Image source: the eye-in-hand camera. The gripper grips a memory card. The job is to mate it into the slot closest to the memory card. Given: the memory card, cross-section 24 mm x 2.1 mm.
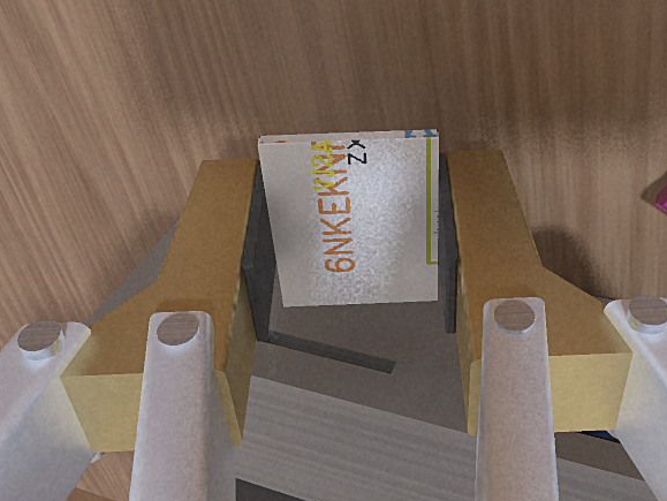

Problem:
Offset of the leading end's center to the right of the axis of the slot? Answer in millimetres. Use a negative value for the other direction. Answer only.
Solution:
7.1

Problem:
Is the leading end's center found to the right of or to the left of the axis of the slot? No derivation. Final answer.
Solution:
right
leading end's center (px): (360, 299)

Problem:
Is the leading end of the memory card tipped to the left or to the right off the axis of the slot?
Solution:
left

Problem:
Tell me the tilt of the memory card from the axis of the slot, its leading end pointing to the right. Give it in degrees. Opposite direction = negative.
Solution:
-4
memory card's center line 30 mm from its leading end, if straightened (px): (331, 142)
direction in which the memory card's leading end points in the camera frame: [0.02, 0.78, 0.63]
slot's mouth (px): (326, 350)
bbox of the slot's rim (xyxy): [258, 329, 397, 374]

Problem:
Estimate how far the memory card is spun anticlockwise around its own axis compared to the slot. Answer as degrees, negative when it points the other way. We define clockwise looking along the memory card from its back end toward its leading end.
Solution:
24
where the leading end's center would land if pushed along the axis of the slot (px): (370, 349)

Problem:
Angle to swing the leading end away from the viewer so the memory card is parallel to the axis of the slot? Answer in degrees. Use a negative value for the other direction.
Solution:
-4

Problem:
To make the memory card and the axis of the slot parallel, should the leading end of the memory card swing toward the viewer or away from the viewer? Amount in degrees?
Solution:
toward, 4°

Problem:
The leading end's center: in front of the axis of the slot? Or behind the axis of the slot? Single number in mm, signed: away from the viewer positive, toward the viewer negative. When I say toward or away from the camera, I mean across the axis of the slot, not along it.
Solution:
-2.0

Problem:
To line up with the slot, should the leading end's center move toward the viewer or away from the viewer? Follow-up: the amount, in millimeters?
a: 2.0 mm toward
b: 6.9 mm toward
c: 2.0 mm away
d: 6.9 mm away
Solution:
c
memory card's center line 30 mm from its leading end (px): (349, 148)
